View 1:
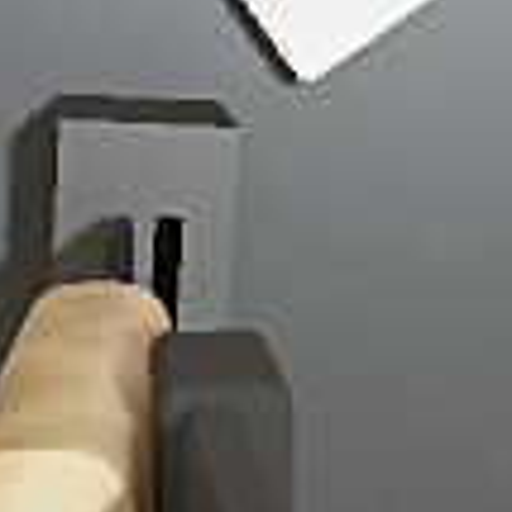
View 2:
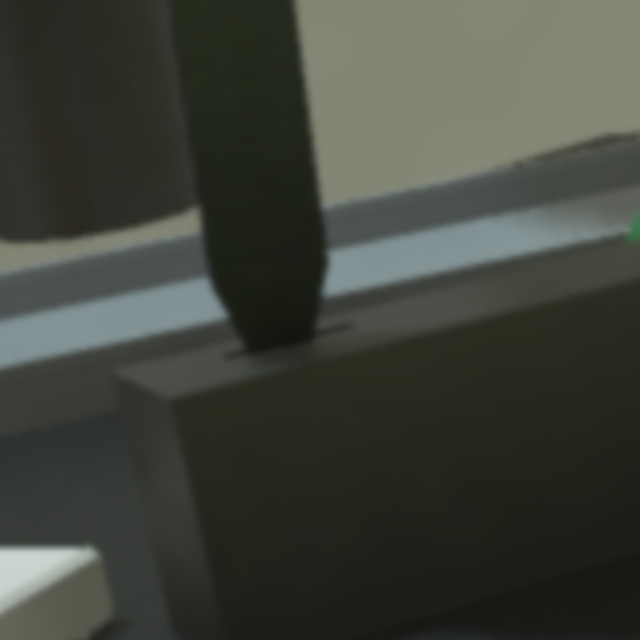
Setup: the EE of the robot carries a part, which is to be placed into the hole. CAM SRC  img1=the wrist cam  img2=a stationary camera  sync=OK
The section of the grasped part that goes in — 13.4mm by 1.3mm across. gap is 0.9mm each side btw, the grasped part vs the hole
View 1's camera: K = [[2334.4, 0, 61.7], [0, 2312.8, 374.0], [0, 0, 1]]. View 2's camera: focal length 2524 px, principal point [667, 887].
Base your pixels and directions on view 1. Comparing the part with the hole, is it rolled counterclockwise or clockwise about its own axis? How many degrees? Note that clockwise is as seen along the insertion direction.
4 degrees counterclockwise

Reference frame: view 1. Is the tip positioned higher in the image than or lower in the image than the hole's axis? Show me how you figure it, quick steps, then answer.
Tip at [130, 260], hole at [165, 282]
Gap along the axis ≈ 0.3 mm
Pushed straight in, it lands at [130, 259]
Its miss has a component of 22.7 px up in the image
Scale that way ≈ 8.59 px/mm
Offset = 22.7 / 8.59 = 2.6 mm
=> Higher

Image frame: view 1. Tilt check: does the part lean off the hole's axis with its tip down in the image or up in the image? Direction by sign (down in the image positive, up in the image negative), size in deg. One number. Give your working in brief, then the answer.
Tip at [130, 260]
50 mm back along its center line: [97, 364]
If it were straight, that would be at [151, 350]
The difference has a component of 15.1 px down in the image
At about 10.46 px/mm, that's 15.1 / 10.46 = 1.4 mm
Its rear end leans asin(1.4 / 50) = 2° that way, so its tip points up in the image
=> -2

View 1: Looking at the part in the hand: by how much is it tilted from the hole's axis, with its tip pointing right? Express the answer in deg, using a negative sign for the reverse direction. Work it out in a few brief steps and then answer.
Tip at [130, 260]
50 mm back along its center line: [97, 364]
If it were straight, that would be at [151, 350]
The difference has a component of 52.9 px left
At about 10.79 px/mm, that's 52.9 / 10.79 = 4.9 mm
Its rear end leans asin(4.9 / 50) = 6° that way, so its tip points right
=> 6

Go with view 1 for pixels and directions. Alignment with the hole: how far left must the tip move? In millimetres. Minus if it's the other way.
-4.0

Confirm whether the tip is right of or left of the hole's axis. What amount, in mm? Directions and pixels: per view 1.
4.0 mm left
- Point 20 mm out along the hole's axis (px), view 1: [175, 315]
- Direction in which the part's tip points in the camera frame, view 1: [0.09, -0.24, 0.97]
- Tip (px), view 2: [280, 348]
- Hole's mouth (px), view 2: [288, 341]
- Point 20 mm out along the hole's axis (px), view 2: [250, 153]
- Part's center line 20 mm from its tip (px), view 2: [254, 158]
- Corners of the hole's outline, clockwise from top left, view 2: [218, 355], [347, 323], [358, 326], [228, 359]
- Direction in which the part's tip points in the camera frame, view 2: [0.07, 0.88, 0.48]
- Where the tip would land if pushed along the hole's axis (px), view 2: [281, 351]

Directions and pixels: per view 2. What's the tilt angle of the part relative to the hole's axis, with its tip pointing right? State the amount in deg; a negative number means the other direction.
-4

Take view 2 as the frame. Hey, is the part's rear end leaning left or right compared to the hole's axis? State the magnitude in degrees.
4 degrees right

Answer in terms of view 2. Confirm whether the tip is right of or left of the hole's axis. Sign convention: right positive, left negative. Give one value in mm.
-1.0
